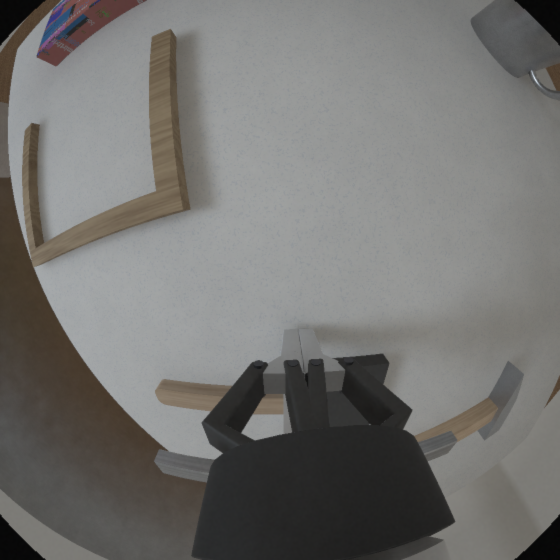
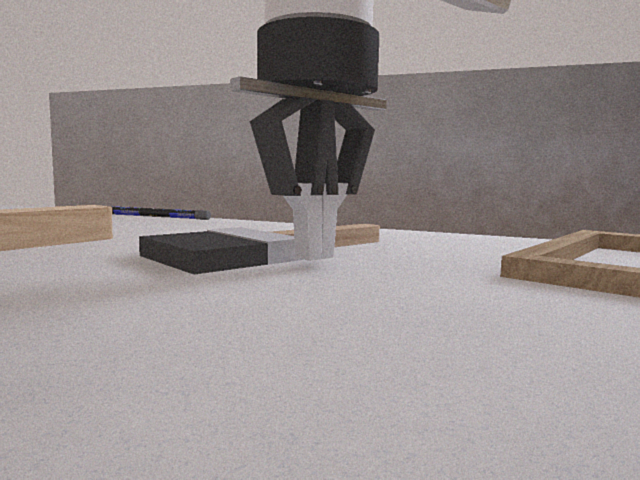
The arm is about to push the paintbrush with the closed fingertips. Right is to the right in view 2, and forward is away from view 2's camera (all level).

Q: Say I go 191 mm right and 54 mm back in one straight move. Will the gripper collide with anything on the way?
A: Yes.
